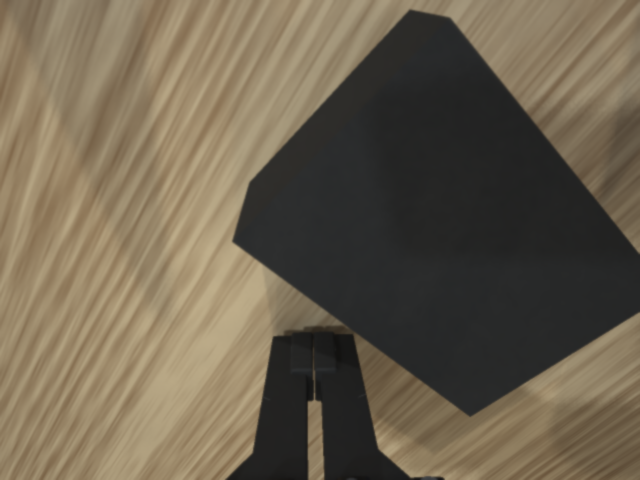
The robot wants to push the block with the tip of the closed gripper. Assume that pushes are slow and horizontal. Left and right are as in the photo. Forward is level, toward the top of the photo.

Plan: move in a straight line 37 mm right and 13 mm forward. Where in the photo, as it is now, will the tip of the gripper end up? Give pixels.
(444, 310)

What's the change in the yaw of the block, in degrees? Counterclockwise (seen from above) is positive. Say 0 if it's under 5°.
27

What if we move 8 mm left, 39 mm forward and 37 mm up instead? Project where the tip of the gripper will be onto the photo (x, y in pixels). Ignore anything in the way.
(271, 330)

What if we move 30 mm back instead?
(314, 416)

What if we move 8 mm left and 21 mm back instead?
(287, 396)

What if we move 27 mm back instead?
(314, 409)

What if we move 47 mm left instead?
(150, 350)
